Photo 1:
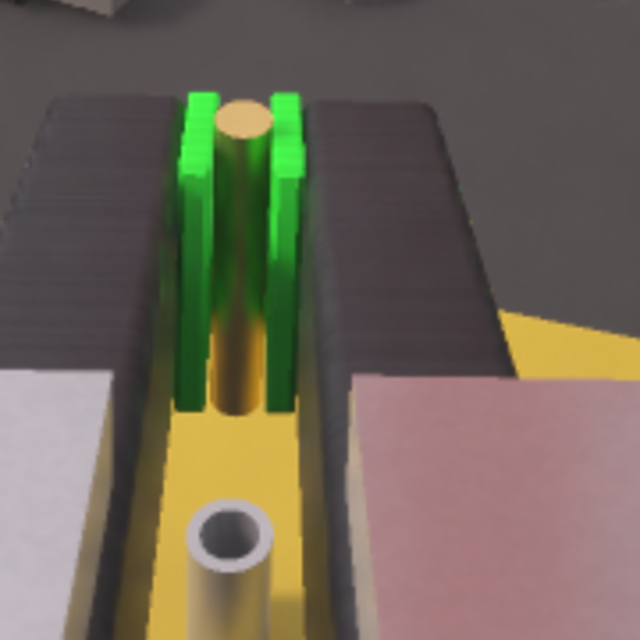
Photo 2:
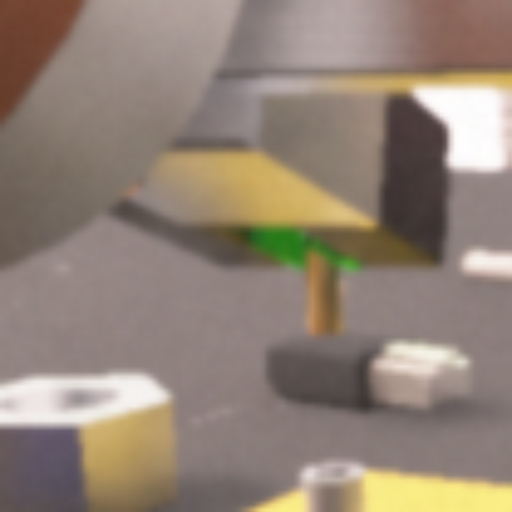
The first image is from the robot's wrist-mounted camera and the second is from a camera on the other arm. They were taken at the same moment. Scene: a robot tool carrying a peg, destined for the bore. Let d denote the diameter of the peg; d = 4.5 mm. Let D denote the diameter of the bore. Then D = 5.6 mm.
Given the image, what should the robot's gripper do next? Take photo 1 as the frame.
It's lined up and straight, so push it straight in.
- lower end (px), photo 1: (235, 396)
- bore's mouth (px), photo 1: (229, 534)
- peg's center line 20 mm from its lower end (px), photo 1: (240, 226)
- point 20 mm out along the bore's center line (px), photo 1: (232, 388)
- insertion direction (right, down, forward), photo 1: [-0.05, 0.83, 0.55]
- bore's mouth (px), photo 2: (333, 472)
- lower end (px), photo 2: (326, 332)
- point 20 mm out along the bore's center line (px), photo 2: (323, 324)
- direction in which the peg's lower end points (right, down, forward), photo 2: [0.03, 0.97, 0.23]
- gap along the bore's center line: 18.9 mm
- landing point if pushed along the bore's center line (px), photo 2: (335, 472)
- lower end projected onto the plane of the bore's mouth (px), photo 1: (233, 534)
